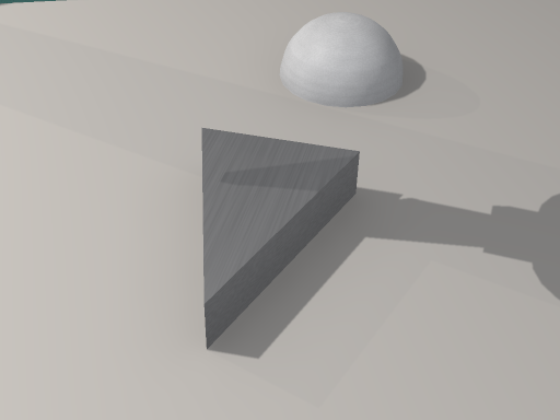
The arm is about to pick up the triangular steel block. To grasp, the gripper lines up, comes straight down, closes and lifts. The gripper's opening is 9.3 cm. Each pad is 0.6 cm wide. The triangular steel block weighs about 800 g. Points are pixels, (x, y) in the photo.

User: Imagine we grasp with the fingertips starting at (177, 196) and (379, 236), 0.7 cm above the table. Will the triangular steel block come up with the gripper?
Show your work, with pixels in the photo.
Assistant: Way in: clear.
The fingers overlap it by 1.7 cm from their tips.
Width at the pads: 5.3 cm
Once gripped, the pads press on it about 20° from head-on.
Weight: about 800 g
Center of mass: (258, 207), 0.3 cm horizontally from the middle of where it's gripped
The pads can hold that.
Answer: Yes
